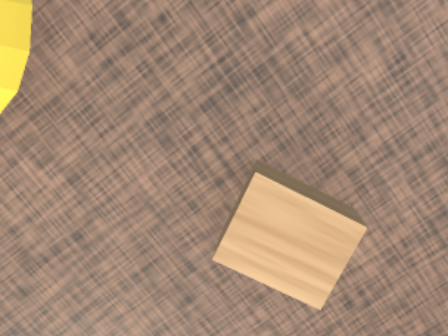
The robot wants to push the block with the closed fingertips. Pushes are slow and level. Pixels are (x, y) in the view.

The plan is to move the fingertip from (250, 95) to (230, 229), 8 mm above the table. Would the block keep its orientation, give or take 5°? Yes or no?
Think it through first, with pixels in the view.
In the view, it goes mostly down.
The center of mass is at (287, 231). Projected to the push's height, it's at (286, 226).
The push's line passes left of the center of mass.
Pushing down, left of the center of mass, turns it counterclockwise.
Answer: No
